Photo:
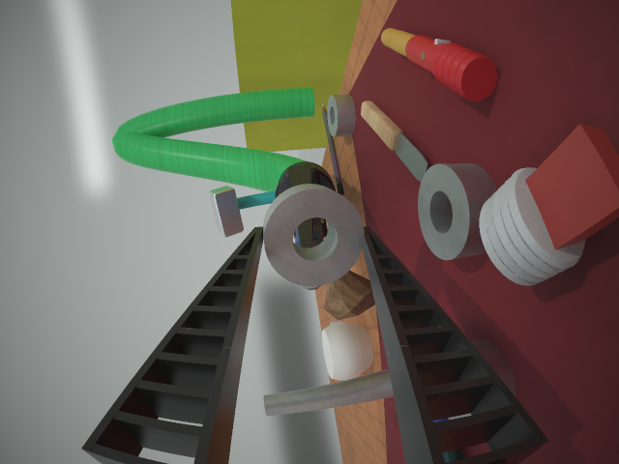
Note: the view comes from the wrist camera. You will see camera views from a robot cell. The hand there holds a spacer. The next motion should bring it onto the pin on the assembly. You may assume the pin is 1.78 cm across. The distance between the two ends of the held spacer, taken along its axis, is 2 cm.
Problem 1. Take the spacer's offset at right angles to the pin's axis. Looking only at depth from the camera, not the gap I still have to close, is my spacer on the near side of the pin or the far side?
It's on the near side.
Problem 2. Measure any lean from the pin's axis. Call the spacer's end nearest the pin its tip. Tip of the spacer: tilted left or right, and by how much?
Left by 9°
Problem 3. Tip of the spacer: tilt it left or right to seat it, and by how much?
Right by 9°
